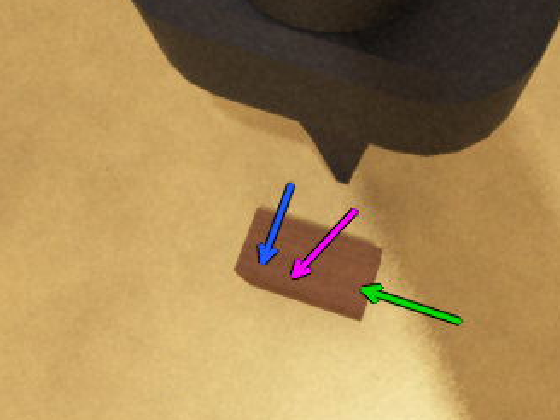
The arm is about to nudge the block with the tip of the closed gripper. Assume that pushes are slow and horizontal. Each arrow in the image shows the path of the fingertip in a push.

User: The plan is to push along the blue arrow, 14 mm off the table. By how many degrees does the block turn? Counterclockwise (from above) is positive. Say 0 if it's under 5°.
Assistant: 40
